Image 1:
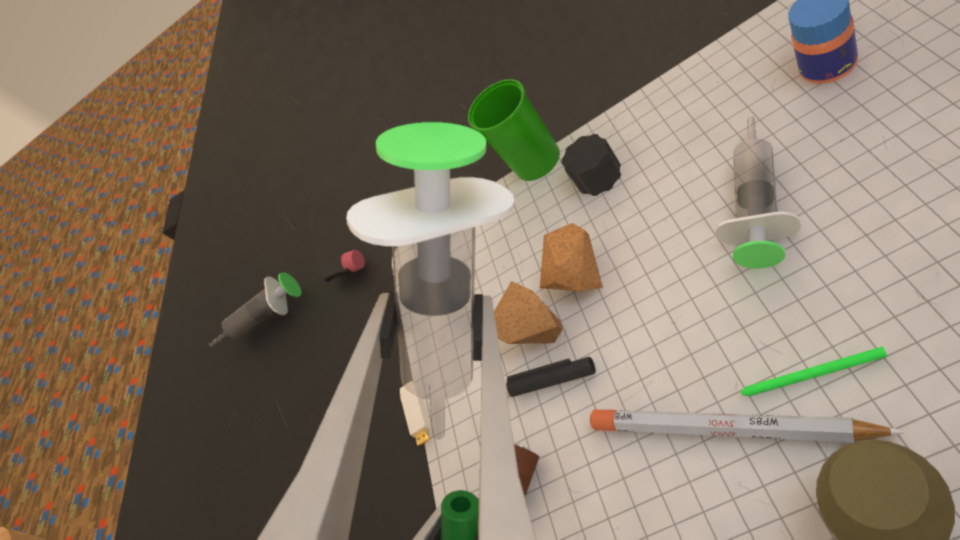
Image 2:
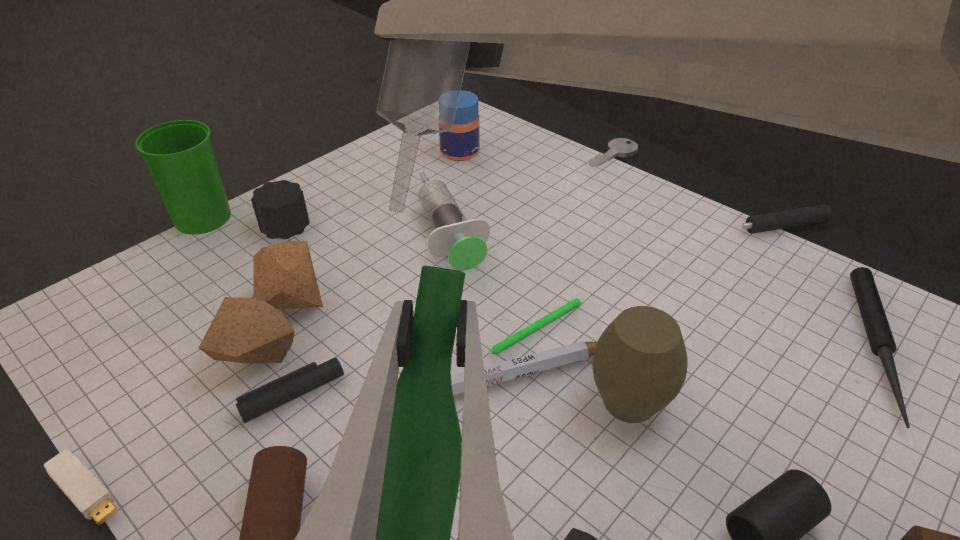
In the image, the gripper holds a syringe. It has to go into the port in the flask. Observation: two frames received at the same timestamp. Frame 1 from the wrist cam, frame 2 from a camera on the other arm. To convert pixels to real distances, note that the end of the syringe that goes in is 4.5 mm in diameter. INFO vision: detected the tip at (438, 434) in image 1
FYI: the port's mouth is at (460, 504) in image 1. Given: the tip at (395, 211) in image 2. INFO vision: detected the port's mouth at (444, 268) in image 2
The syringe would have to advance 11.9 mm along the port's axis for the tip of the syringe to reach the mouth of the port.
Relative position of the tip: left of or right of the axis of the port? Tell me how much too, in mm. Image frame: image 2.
Left, 14 mm

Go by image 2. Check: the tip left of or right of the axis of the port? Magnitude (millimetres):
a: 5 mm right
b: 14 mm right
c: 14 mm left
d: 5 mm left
c

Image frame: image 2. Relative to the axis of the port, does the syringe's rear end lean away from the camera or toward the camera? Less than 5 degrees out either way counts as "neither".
neither

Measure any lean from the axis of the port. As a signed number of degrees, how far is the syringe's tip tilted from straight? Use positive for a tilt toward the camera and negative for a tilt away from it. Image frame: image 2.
-3°

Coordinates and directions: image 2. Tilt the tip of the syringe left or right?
Right

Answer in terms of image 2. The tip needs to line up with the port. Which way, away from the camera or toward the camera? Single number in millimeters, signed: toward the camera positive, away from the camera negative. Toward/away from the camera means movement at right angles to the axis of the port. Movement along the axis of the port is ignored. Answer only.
7

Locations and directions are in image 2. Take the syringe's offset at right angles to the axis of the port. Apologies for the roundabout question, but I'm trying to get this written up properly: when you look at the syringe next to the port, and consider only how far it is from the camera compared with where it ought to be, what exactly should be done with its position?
Move it closer to the camera

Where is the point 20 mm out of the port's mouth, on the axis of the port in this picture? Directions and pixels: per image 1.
(461, 450)

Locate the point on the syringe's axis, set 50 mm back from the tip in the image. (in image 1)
(434, 289)

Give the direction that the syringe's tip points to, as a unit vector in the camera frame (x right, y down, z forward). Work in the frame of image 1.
[-0.02, 0.84, 0.54]

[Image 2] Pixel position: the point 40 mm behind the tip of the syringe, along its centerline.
(428, 51)

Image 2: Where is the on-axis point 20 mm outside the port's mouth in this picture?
(457, 187)

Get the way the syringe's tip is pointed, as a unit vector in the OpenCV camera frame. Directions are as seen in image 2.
[-0.21, 0.97, 0.08]

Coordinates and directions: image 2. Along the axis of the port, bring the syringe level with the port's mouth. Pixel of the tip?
(388, 258)

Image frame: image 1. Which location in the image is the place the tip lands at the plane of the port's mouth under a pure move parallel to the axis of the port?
(438, 465)
